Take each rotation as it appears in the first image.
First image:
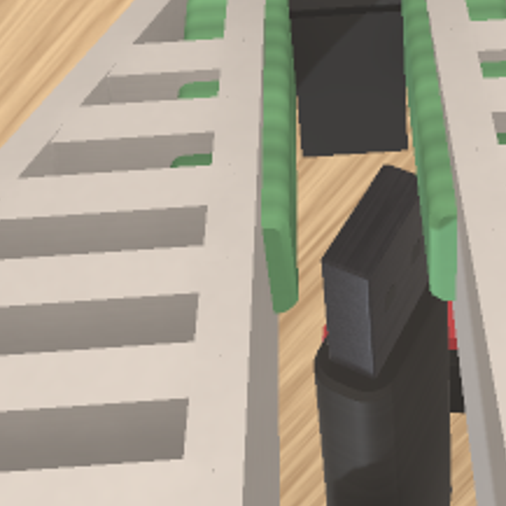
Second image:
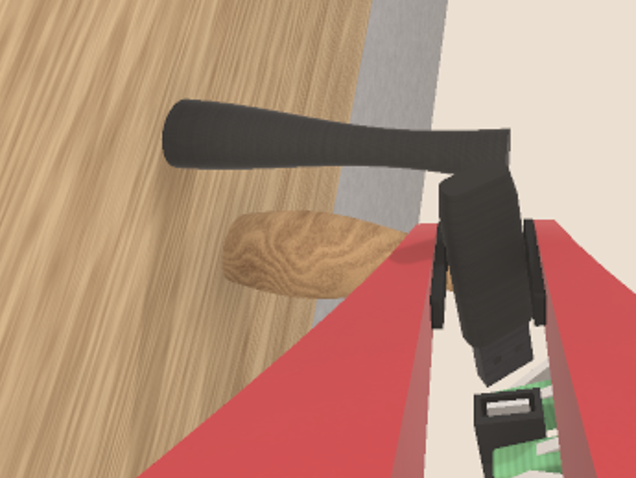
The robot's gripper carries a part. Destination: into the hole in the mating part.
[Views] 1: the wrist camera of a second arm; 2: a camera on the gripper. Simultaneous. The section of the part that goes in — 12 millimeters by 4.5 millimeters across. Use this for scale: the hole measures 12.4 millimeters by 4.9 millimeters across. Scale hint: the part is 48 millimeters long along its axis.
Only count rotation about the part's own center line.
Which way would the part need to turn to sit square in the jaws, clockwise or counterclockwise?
counterclockwise
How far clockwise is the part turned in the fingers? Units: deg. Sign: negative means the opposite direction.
+29.3
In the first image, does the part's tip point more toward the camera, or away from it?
toward
